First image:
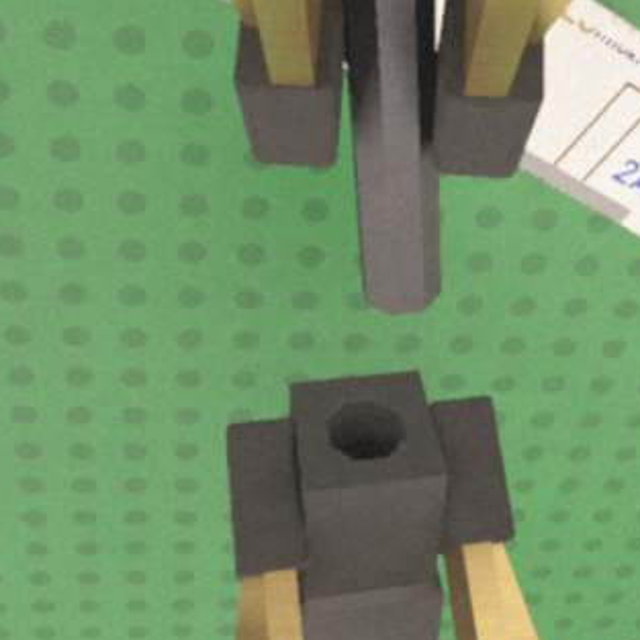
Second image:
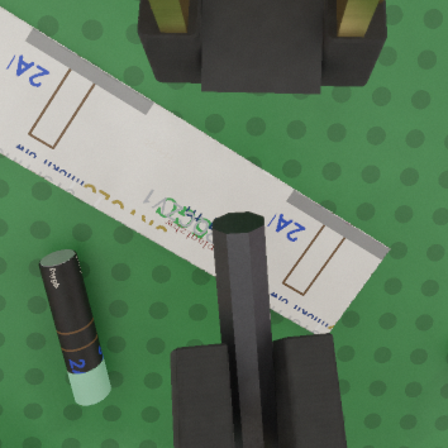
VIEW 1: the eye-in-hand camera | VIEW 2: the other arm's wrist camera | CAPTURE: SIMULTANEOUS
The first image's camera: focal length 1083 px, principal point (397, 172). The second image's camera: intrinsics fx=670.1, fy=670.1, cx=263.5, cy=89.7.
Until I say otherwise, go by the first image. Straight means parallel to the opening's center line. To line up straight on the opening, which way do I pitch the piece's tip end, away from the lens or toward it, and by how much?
Away from the lens, 2°
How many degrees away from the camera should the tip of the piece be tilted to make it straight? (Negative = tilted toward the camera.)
2°
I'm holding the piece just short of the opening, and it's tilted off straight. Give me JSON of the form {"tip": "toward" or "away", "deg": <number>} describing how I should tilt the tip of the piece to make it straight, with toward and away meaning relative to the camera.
{"tip": "away", "deg": 2}
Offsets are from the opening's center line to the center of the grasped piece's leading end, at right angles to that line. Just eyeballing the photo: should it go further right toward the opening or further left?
It should go further left.
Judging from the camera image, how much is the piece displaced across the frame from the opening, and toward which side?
3.9 mm toward the right
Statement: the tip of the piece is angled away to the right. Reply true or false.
true
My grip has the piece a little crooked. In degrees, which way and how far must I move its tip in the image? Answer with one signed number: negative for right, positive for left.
5°
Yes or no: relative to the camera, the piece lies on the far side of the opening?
Yes
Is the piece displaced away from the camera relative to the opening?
Yes
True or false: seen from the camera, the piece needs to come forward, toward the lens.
True
